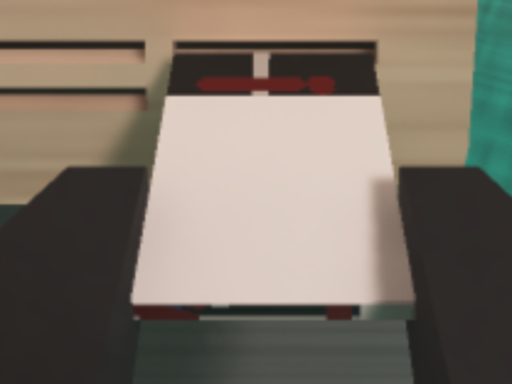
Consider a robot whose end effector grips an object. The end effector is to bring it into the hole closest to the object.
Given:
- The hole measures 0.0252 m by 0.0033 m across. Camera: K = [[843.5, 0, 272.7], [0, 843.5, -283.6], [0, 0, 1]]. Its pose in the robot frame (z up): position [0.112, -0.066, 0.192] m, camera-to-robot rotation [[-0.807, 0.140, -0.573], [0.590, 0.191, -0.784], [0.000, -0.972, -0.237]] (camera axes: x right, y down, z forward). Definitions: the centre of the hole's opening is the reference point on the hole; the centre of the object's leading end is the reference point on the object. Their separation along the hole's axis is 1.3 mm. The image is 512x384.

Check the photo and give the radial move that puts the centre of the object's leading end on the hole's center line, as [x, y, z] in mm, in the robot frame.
[-0.2, 0.2, 0.1]
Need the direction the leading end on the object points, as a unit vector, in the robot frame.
[-0.59, -0.81, 0.04]
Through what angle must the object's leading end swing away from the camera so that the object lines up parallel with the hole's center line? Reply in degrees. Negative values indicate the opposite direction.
2.4
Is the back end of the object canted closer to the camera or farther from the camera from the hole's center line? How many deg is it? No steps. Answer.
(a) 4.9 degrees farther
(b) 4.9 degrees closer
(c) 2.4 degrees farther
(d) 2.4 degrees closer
c
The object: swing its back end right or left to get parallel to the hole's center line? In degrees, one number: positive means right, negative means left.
-0.1
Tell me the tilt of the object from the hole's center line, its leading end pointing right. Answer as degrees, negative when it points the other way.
-0.1
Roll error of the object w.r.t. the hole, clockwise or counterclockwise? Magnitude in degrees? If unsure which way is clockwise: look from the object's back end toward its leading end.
0.0 degrees
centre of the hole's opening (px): x=275, y=52
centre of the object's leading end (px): x=273, y=59
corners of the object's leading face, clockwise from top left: x=173, y=52, x=372, y=52, x=372, y=67, x=174, y=67
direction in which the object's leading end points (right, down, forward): [0.00, -0.28, 0.96]
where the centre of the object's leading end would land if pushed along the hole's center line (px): x=273, y=53
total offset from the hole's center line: 0.0003 m
